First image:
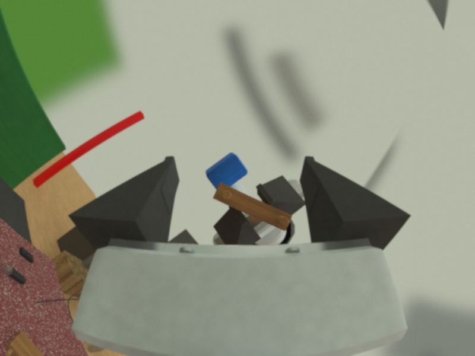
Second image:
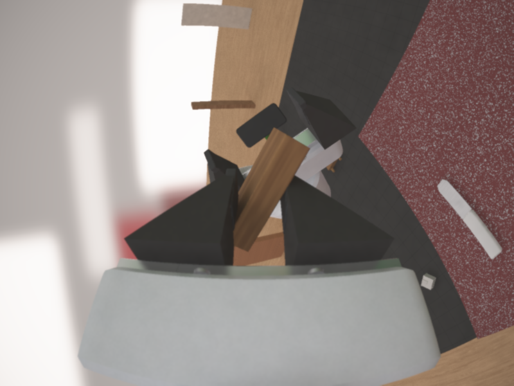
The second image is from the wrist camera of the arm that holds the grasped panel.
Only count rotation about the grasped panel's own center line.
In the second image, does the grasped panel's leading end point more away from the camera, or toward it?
Away
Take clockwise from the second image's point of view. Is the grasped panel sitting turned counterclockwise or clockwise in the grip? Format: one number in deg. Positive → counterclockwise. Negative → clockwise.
-29
